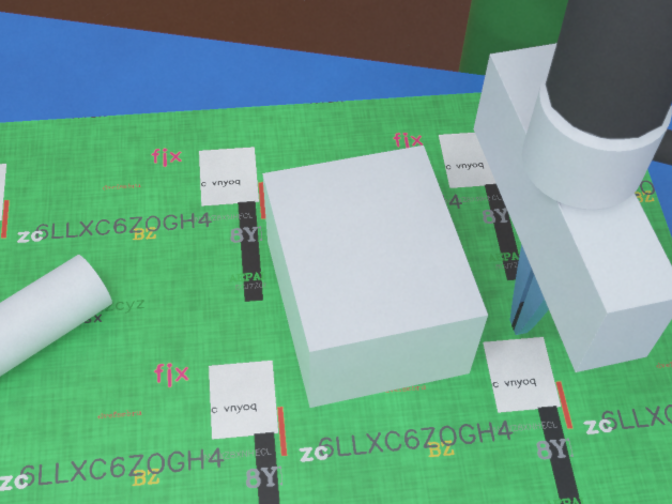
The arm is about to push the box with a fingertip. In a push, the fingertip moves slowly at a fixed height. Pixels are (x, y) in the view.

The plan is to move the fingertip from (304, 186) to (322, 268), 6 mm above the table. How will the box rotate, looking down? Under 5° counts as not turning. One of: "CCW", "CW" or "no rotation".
CCW

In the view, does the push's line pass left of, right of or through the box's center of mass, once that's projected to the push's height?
Left of it
